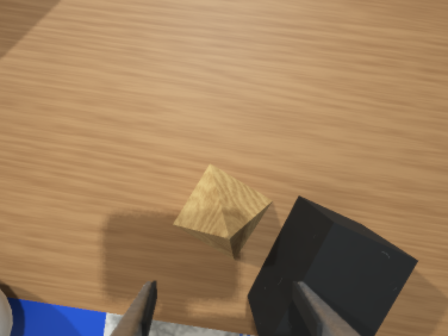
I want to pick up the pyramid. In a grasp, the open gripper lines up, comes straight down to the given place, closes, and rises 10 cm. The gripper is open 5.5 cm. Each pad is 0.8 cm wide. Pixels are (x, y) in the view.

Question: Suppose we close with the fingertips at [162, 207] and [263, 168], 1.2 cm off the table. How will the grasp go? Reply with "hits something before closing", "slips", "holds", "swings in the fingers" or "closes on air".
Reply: slips
